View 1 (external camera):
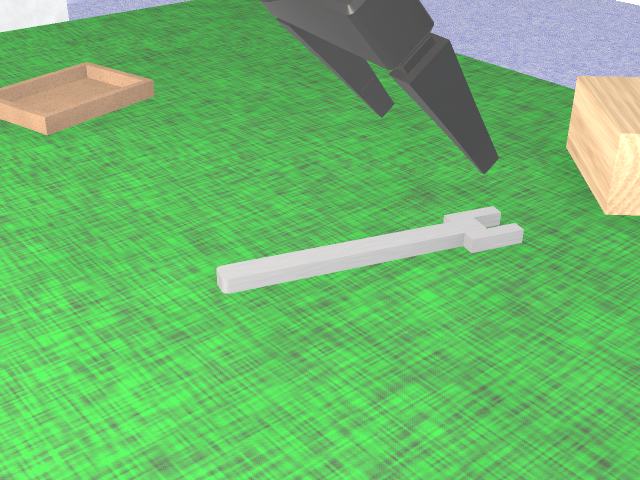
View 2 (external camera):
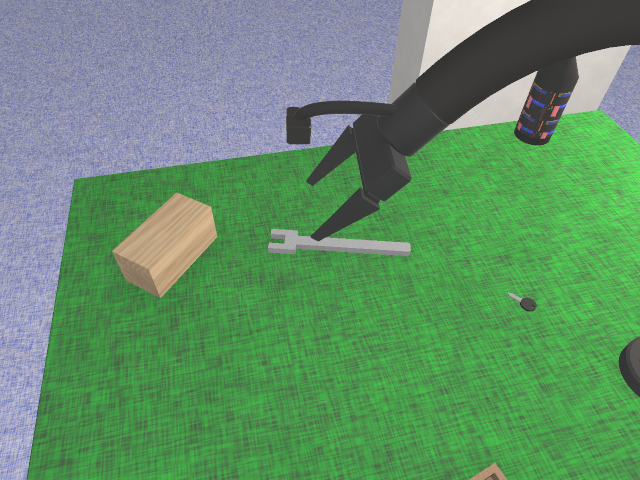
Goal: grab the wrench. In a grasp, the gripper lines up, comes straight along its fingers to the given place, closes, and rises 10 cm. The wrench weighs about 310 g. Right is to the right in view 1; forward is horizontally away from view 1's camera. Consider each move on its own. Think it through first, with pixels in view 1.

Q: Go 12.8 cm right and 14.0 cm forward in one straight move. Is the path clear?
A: Path of the gripper's tip: (434, 136) to (581, 69)
Height above the table: 7.6 cm to 7.6 cm
Nothing is in the way.
Answer: Yes.

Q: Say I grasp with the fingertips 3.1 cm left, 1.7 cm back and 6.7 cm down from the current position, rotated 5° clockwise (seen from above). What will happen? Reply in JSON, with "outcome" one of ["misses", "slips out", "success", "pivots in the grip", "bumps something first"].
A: Open fingertips: (345, 210) and (424, 281)
Their height above the table: 1.0 cm
Way in: clear.
The fingers overlap it by 0.6 cm from their tips.
Width at the pads: 1.6 cm
Once gripped, the pads press on it head-on.
Weight: about 310 g
Center of mass: (385, 247)
The pads can hold that.
Answer: {"outcome": "success"}

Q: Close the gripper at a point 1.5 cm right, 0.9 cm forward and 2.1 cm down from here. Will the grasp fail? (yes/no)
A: Open fingertips: (408, 135) and (507, 191)
Their height above the table: 5.6 cm
Way in: clear.
Between the pads: nothing. They close 5.4 cm short of it.
Answer: yes
